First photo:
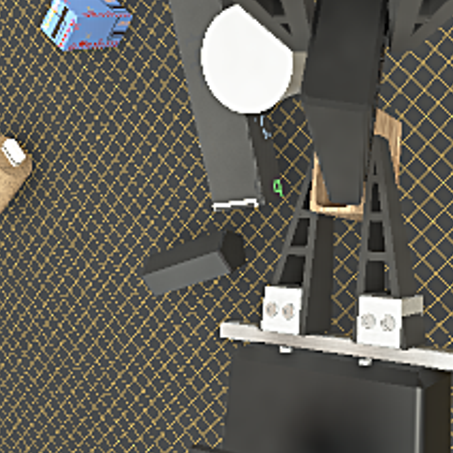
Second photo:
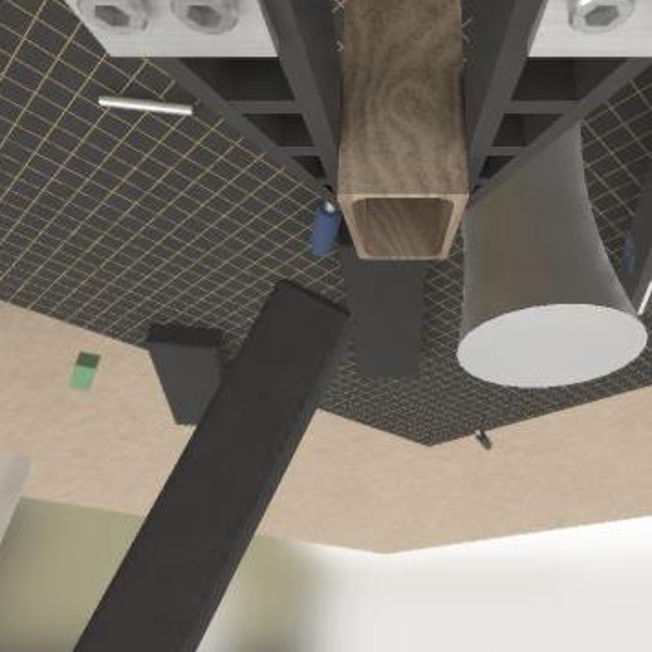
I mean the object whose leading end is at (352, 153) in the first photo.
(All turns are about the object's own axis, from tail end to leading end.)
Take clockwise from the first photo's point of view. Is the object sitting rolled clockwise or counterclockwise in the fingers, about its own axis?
clockwise
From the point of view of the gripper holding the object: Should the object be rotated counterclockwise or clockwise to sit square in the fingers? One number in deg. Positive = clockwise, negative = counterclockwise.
-8
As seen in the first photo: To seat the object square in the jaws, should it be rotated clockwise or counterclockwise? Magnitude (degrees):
counterclockwise, 8°
